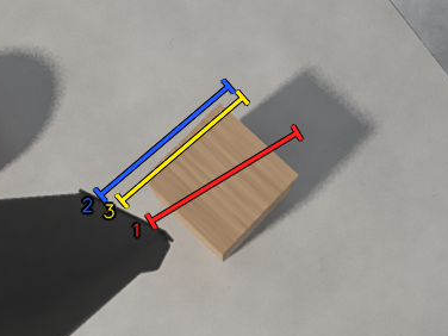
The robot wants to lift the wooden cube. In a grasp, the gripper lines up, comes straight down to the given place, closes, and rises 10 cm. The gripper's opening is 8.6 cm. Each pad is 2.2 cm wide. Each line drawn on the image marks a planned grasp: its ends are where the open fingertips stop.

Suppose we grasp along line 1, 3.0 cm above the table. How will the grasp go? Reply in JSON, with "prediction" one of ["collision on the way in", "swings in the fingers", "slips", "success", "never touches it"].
{"prediction": "success"}
